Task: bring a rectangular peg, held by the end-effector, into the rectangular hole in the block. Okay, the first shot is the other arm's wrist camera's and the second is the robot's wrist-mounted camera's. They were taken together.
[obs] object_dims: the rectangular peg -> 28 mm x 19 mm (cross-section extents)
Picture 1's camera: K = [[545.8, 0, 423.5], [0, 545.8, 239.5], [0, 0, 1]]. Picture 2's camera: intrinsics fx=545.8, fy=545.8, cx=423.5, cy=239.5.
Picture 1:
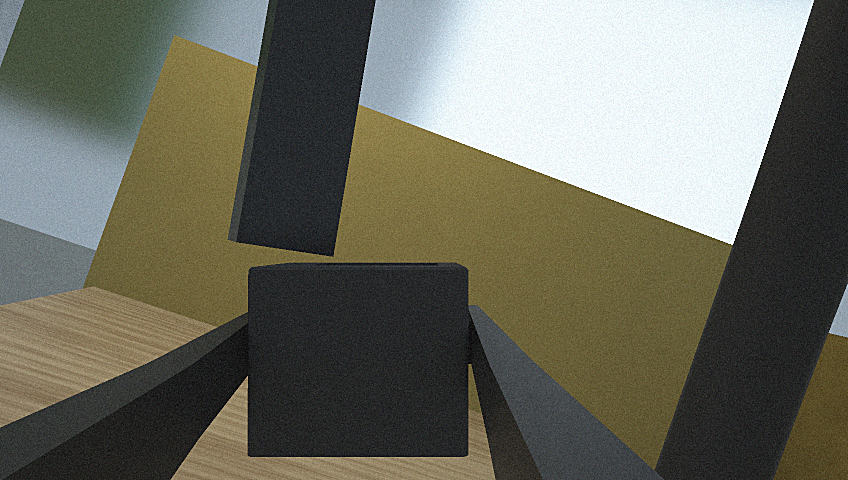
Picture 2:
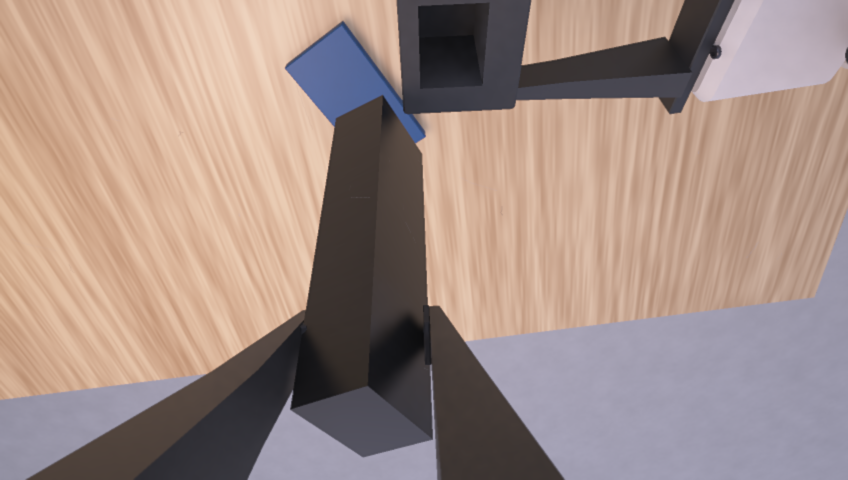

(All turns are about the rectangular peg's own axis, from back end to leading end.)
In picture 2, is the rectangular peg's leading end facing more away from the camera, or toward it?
away
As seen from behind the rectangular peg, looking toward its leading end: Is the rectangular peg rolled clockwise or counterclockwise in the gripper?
counterclockwise
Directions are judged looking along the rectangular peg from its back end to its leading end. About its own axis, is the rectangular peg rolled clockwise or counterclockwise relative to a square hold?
counterclockwise
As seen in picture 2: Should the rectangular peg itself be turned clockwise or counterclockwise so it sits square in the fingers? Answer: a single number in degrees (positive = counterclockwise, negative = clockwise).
-27
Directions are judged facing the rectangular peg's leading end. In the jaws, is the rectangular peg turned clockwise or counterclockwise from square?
clockwise
